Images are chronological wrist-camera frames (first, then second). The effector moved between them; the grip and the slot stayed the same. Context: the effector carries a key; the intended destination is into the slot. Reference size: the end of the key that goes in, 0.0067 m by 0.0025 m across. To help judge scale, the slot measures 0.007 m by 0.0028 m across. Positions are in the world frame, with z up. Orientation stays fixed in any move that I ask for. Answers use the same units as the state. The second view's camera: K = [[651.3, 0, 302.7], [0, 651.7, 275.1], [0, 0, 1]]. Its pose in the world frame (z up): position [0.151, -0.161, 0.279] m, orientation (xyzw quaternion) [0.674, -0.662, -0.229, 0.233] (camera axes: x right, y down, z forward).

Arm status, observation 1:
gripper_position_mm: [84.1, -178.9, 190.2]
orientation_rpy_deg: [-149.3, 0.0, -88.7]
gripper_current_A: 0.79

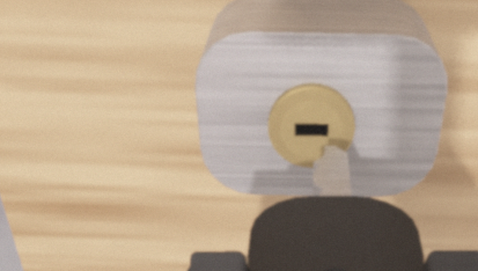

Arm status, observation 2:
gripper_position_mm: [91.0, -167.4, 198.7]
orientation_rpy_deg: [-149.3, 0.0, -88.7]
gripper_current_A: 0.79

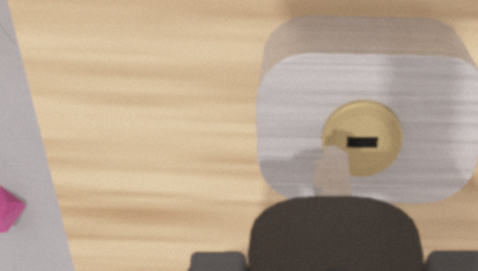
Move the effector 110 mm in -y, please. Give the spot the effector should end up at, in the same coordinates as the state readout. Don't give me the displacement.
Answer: [91.0, -277.4, 198.7]

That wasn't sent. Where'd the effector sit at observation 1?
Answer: [84.1, -178.9, 190.2]

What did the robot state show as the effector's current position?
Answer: [91.0, -167.4, 198.7]
